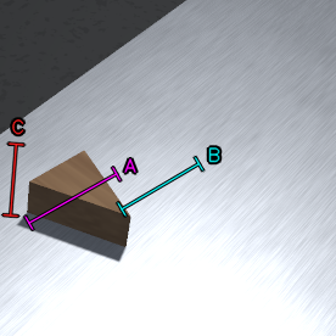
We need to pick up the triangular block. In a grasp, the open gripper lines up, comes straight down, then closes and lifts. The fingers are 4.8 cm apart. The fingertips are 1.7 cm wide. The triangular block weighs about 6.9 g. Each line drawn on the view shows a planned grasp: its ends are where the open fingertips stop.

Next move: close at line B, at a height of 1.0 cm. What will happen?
A finger hits the triangular block on the way in.
